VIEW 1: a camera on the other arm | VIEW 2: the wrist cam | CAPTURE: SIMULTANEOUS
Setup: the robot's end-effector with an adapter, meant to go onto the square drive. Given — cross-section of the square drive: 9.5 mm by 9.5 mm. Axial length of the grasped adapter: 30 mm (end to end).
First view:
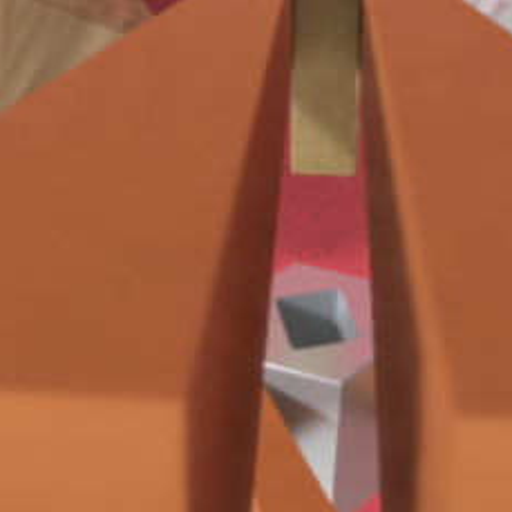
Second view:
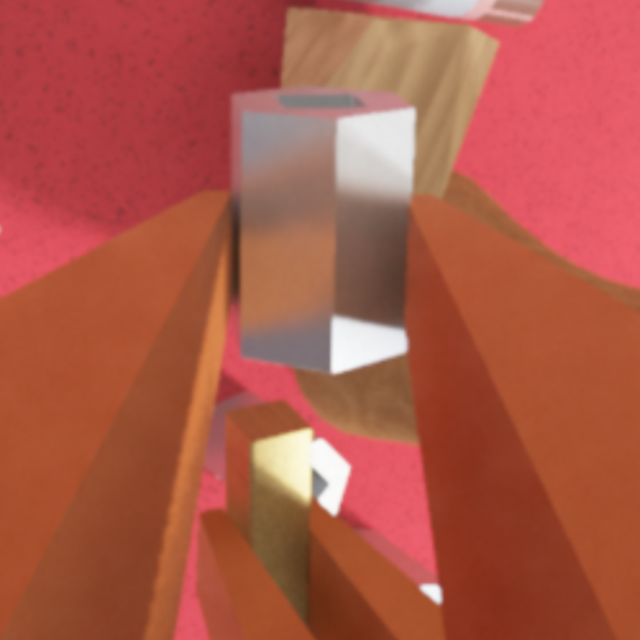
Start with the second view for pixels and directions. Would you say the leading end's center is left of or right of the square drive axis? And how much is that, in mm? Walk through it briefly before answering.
Leading end at [316, 339], square drive at [268, 420]
Gap along the axis ≈ 18.2 mm
Pushed straight on, it lands at [313, 465]
Its miss has a component of 46.2 px right
Scale that way ≈ 7.41 px/mm
Offset = 46.2 / 7.41 = 6.2 mm
Final answer: right, 6.2 mm
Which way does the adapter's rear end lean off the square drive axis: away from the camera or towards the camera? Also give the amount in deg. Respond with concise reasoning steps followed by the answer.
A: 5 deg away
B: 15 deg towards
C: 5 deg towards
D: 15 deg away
Leading end at [316, 339]
30 mm back along its center line: [320, 103]
If it were straight, that would be at [320, 108]
The difference has a component of 5.4 px away from the camera
At about 2.16 px/mm, that's 5.4 / 2.16 = 2.5 mm
Its rear end leans asin(2.5 / 30) = 5° that way, so its leading end points towards the camera
Final answer: A
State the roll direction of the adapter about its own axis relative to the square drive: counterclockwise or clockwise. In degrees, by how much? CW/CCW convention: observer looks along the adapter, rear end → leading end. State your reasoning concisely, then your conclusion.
Across its leading end, its midline runs from [236, 341] to [395, 336]
Matched to the square drive, that would run from [242, 350] to [386, 328]
So it's rolled about 18° clockwise
Final answer: clockwise, 18 deg
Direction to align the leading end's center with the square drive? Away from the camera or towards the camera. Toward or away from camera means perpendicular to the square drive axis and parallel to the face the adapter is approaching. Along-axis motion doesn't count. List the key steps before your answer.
The second view: leading end at [316, 339], square drive at [268, 420]
The first view: leading end at [316, 318], square drive at [323, 156]
Let g be the gap along the axis, d the offset away from the second view's camera, and s the offset to the right in the second view
s ≈ 6.2 mm
In the second view it looks 10.1 mm out along the axis: 0.87 g + 0.49 d - 0.01 s = 10.1
In the first view it looks 22.4 mm out along the axis: 0.84 g - 0.49 d + 0.24 s = 22.4
Solving: g = 18.2 mm, d = -11.5 mm
Final answer: away
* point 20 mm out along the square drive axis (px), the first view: [321, 268]
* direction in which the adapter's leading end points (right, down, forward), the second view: [-0.01, 0.97, 0.23]
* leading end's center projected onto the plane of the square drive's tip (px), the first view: [318, 210]
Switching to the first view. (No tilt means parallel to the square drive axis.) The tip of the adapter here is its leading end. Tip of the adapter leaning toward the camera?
Yes
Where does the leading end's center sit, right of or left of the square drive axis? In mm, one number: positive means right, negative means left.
-0.6
